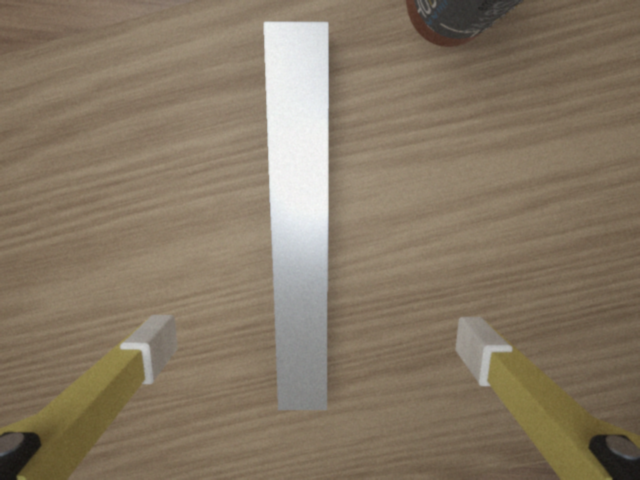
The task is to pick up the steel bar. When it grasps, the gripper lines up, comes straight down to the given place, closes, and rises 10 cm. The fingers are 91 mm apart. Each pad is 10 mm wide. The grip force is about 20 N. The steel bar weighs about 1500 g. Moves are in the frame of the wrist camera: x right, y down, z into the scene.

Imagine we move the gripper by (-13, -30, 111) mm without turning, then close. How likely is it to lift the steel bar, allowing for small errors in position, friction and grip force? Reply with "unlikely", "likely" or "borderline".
borderline

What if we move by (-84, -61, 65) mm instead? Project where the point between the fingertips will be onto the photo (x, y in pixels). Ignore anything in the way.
(153, 179)

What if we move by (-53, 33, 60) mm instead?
(213, 366)

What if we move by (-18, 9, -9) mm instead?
(256, 372)

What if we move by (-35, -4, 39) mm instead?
(237, 299)
